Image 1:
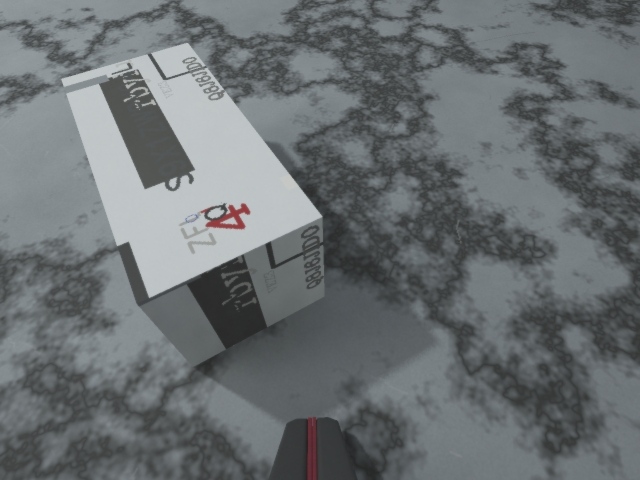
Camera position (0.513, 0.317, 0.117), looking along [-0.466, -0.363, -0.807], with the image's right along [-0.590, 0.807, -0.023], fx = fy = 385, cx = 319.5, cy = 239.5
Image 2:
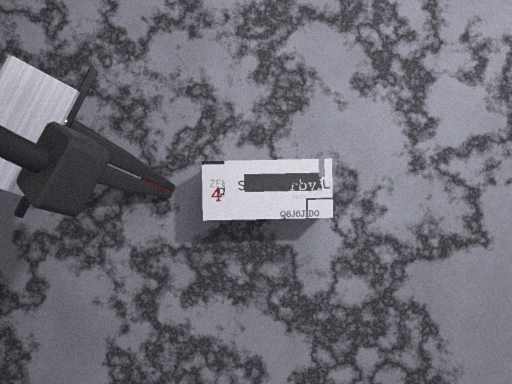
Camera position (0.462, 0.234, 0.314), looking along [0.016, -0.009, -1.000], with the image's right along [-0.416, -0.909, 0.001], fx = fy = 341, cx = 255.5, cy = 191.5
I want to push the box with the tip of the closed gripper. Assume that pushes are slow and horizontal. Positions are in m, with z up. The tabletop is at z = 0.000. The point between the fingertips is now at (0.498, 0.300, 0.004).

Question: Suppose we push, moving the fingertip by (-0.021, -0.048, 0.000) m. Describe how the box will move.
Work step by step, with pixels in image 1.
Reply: The push goes from (312, 422) to (236, 277).
In image 1, it goes mostly up.
The center of mass is at (189, 185). Projected to the push's height, it's at (203, 216).
The push's line passes through the center of mass.
Pushing up, through the center of mass, slides it with almost no turn.
Answer: It slides along with almost no turn.
